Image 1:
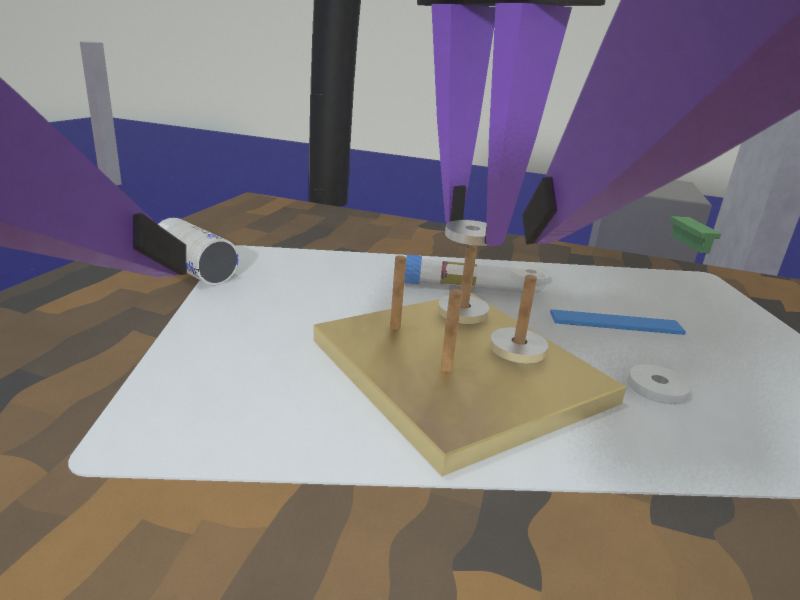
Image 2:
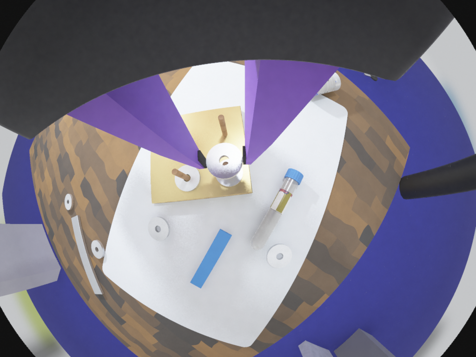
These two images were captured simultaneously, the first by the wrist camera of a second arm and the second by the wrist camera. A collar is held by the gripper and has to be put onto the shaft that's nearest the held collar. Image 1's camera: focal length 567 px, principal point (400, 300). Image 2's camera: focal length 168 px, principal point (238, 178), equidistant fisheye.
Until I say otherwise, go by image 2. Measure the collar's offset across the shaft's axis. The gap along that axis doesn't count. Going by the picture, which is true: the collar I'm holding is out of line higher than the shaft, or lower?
higher

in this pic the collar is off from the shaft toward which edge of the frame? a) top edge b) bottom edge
a
